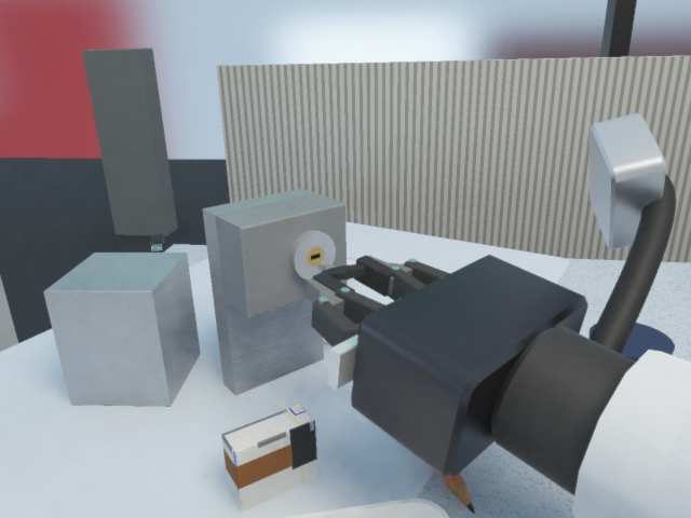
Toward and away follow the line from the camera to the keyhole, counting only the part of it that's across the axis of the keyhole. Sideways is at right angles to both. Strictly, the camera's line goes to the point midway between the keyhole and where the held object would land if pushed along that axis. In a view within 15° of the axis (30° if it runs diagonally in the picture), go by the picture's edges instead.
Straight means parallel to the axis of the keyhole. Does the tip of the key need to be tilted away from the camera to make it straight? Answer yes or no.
no
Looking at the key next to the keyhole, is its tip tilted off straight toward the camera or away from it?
Its tip is tilted off away from the camera.
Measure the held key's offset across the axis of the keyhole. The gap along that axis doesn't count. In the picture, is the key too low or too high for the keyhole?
It's too low in the picture.
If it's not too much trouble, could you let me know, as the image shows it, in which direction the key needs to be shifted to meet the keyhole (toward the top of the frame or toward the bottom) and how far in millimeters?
Toward the top of the frame, 4.2 mm
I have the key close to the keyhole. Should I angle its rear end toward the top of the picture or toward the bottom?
Bottom
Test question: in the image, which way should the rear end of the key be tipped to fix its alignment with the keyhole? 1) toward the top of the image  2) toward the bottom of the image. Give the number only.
2
